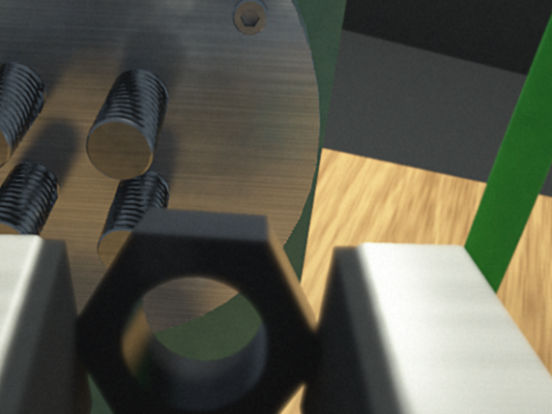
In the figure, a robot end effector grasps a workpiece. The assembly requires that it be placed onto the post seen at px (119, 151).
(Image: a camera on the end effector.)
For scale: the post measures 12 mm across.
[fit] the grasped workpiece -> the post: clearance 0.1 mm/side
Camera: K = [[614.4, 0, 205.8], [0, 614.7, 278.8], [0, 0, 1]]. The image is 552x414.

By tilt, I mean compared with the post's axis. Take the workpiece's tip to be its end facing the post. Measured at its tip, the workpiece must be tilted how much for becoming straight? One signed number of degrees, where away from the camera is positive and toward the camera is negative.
-20.4°
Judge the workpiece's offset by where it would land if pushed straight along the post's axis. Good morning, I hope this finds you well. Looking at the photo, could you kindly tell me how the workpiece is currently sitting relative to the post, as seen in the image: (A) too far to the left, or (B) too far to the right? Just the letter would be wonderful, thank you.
B
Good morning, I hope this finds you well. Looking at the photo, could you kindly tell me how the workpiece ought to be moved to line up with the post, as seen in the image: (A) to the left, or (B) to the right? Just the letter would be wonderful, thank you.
A
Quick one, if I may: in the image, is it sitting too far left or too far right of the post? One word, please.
right
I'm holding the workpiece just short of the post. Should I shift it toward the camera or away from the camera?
I should shift it away from the camera.
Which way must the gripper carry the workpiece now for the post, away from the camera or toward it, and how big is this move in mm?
Away from the camera, 12.8 mm.
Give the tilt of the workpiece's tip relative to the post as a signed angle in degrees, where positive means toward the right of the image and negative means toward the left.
+5.7°
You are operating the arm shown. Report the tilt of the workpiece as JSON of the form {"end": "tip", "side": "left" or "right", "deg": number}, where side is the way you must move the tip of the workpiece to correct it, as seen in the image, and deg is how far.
{"end": "tip", "side": "left", "deg": 5.7}
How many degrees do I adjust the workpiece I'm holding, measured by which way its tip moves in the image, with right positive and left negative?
-5.7°
